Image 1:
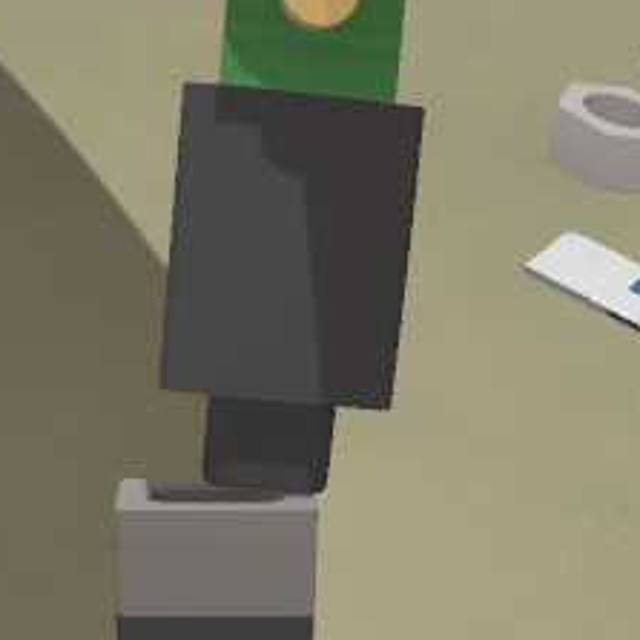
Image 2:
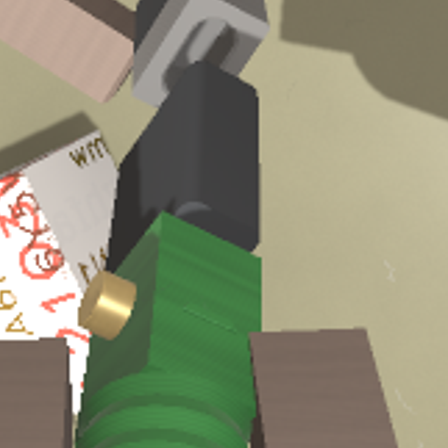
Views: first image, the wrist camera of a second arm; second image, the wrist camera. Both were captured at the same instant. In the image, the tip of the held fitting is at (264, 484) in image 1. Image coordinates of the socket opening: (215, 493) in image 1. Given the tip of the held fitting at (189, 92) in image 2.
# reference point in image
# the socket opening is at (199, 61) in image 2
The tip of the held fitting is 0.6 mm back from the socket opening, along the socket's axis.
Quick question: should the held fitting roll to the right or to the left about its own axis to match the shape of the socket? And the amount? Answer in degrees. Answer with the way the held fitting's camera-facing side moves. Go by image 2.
left, 0.6°

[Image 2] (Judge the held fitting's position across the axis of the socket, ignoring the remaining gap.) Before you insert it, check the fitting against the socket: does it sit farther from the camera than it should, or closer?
Farther

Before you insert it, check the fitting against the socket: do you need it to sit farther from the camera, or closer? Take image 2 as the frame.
Closer

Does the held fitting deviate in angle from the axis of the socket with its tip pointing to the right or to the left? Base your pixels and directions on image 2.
right

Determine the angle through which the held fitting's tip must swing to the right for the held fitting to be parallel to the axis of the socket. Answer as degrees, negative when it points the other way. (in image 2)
-3.2

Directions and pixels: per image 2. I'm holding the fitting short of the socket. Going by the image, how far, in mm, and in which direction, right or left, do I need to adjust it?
2 mm, right

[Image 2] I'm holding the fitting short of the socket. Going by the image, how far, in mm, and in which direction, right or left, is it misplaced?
2 mm, left

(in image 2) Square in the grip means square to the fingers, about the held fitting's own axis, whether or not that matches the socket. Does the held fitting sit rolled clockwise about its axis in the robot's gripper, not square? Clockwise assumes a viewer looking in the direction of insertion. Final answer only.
yes

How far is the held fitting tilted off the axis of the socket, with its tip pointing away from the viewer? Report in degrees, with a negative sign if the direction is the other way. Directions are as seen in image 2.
-3.6

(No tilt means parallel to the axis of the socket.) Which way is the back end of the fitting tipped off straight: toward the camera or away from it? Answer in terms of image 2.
The back end is tipped away from the camera.
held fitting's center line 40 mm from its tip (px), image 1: (307, 43)
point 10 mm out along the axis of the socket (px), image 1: (215, 385)
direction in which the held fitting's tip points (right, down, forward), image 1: [-0.08, 0.94, 0.34]
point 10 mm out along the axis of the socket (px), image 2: (201, 100)
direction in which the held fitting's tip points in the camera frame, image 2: [0.11, -0.65, 0.75]
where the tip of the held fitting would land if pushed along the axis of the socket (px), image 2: (189, 90)
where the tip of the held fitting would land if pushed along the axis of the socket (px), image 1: (263, 490)

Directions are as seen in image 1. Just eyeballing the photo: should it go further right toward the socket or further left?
It should go further left.

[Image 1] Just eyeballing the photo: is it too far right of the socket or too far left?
It's too far right.
